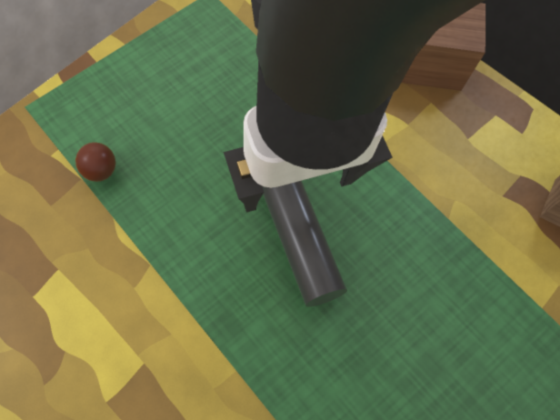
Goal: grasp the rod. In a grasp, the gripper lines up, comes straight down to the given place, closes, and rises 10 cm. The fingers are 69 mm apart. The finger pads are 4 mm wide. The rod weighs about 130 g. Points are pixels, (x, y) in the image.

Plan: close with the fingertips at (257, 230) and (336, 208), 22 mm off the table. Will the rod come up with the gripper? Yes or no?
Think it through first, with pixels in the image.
Way in: clear.
The fingers overlap it by 13 mm from their tips.
Width at the pads: 33 mm
Once gripped, the pads press on it about 15° from head-on.
Weight: about 130 g
Center of mass: (293, 216), 5 mm horizontally from the middle of where it's gripped
The pads can hold that.
Answer: Yes
